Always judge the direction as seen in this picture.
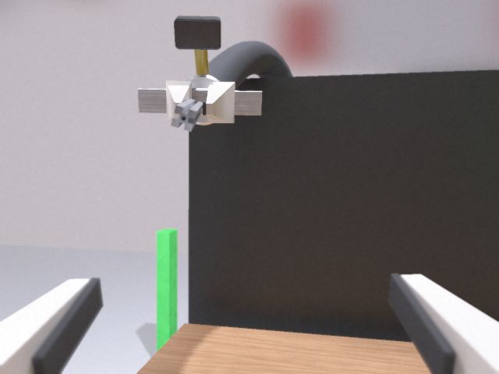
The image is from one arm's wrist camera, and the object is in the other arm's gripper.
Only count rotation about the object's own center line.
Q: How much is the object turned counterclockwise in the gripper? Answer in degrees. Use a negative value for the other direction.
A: -16
